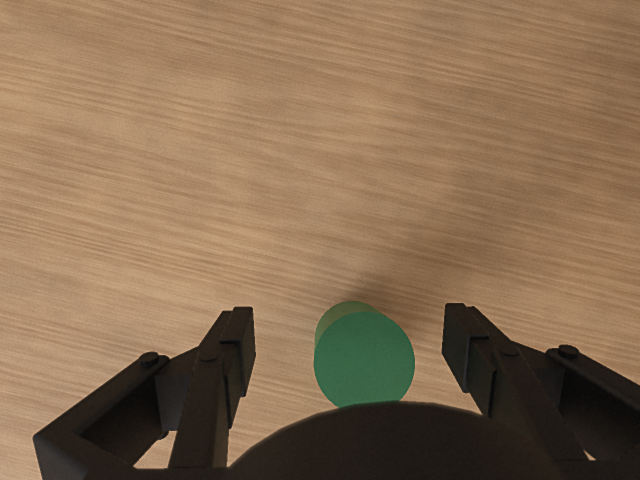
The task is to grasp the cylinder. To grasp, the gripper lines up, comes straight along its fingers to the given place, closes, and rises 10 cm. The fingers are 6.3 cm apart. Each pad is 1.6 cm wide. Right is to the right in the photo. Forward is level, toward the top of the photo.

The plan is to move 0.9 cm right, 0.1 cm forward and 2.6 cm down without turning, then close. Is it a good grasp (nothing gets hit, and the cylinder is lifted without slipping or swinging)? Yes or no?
Yes

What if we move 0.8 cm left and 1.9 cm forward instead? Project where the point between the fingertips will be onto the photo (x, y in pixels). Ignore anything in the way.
(323, 274)

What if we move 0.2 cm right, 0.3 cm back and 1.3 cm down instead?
(351, 332)

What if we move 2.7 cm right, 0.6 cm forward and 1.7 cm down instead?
(417, 307)

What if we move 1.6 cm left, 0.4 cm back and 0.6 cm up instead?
(301, 346)

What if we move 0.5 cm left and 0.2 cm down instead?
(334, 330)

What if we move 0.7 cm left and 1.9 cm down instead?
(325, 323)

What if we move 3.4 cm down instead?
(342, 318)
